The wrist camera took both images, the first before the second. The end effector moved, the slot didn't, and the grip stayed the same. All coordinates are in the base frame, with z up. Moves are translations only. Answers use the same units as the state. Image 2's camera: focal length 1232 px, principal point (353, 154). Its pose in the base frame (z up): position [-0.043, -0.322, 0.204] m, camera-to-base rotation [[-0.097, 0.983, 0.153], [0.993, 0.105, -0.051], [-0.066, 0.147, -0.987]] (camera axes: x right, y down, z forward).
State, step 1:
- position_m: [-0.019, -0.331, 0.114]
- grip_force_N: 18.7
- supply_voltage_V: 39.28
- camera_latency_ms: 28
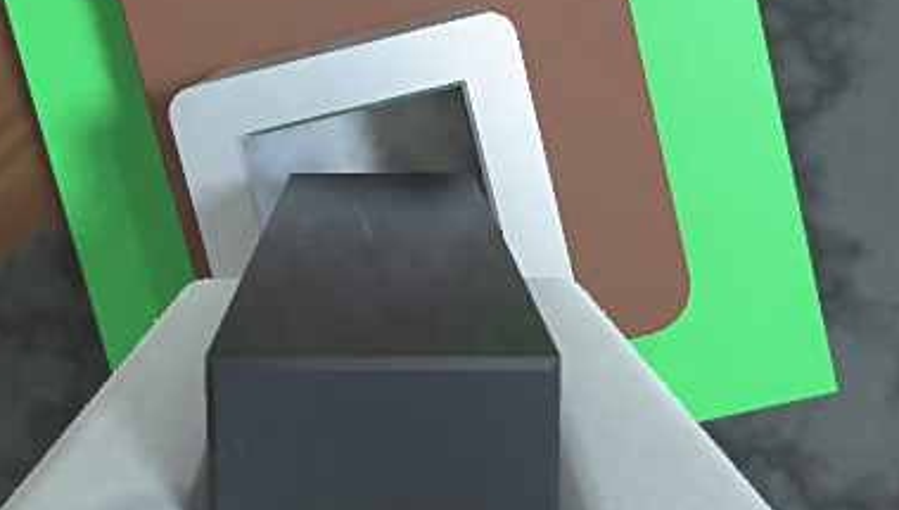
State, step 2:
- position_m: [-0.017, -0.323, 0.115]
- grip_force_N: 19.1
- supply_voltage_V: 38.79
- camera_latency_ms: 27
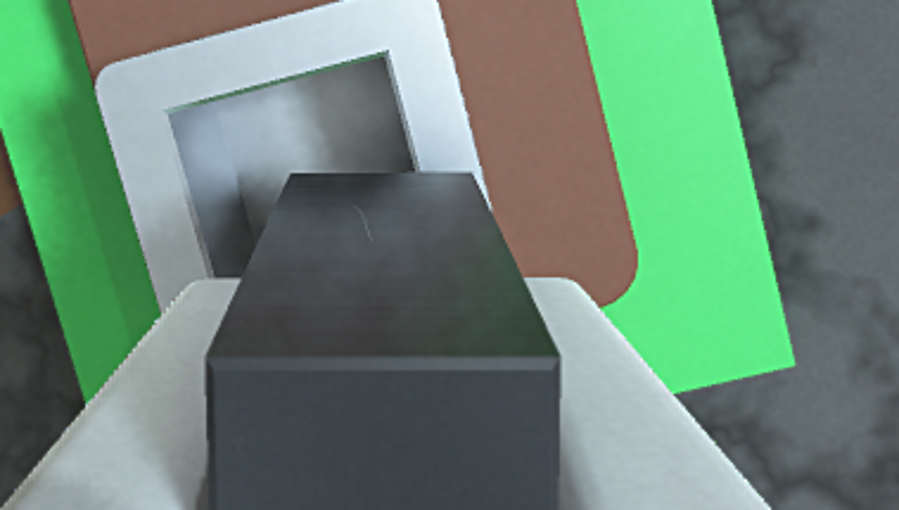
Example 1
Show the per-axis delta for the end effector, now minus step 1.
[0.002, 0.008, 0.001]
